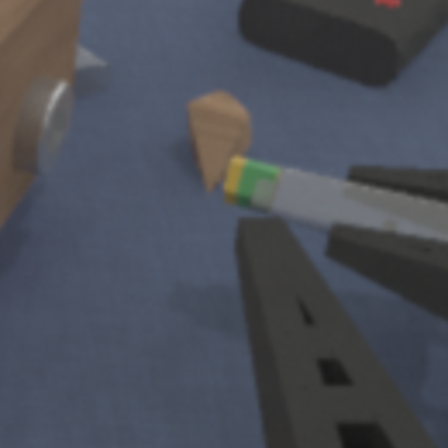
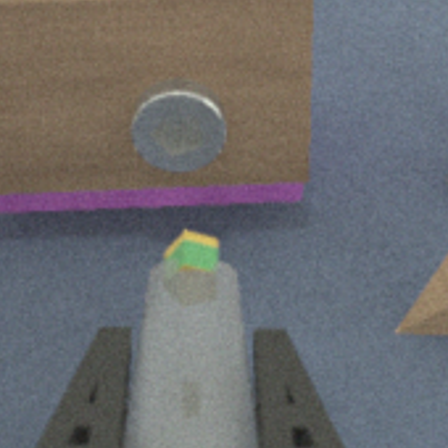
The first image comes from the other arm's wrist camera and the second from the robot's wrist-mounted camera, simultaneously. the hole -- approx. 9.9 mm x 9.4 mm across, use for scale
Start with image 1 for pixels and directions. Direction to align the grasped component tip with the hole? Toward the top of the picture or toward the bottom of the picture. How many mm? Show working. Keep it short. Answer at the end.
Tip at [228, 178], hole at [57, 130]
Gap along the axis ≈ 31.2 mm
Pushed straight in, it lands at [61, 132]
Its miss has a component of 1.5 px toward the bottom of the picture
Scale that way ≈ 5.54 px/mm
Offset = 1.5 / 5.54 = 0.3 mm
Answer: up, 0.3 mm
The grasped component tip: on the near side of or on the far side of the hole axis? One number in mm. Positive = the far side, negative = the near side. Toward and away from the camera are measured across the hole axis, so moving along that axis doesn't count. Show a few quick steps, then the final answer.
Image 1: tip at [228, 178], hole at [57, 130]
Image 2: tip at [193, 251], hole at [178, 134]
Let g be the gap along the axis, d the offset away from image 1's camera, and s the offset downward in image 1
s ≈ 0.3 mm
In image 1 it looks 31.1 mm out along the axis: 0.97 g + 0.25 d = 31.1
In image 2 it looks 3.1 mm across the axis (right is positive): 0.89 d - 0.46 s = 3.1
Solving: g = 31.1 mm, d = 3.6 mm
Answer: 3.6
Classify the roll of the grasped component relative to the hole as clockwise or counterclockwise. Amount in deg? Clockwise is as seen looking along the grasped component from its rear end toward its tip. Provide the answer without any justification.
clockwise, 4°
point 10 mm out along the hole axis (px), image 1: [110, 144]
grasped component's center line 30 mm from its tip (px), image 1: [403, 225]
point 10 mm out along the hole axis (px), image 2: [177, 164]
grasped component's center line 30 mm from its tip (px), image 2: [191, 398]
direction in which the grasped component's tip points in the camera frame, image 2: [0.00, -0.57, 0.82]
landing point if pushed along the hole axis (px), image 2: [194, 143]
